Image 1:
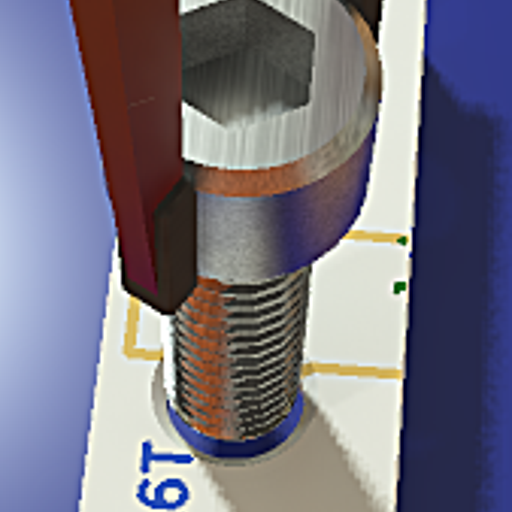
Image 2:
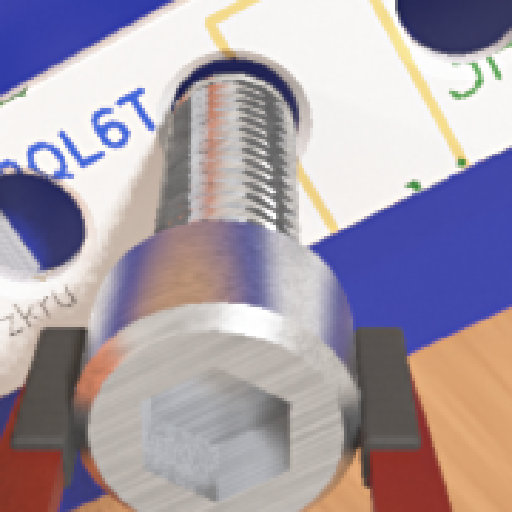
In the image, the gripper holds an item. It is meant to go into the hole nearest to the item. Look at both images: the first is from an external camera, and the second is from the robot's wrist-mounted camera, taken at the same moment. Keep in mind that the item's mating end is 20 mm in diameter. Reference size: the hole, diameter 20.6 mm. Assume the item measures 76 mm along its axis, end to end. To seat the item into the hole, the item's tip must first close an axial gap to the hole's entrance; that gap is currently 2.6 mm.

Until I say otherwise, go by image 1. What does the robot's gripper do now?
It's lined up and straight, so guide it straight in.
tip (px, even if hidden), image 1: (232, 383)
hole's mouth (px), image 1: (234, 391)
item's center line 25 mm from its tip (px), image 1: (234, 298)
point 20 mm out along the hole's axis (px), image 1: (231, 323)
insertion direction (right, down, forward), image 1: [-0.06, 0.36, 0.93]
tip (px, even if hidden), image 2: (232, 129)
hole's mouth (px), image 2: (234, 123)
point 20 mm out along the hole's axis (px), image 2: (230, 177)
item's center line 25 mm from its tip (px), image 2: (228, 206)
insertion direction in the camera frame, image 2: [0.00, -0.44, 0.90]
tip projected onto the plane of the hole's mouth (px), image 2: (233, 122)
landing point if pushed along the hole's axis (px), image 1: (233, 391)
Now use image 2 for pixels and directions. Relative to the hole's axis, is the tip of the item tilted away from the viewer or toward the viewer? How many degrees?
2° toward
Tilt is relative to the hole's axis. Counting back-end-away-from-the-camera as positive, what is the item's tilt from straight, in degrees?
2 degrees
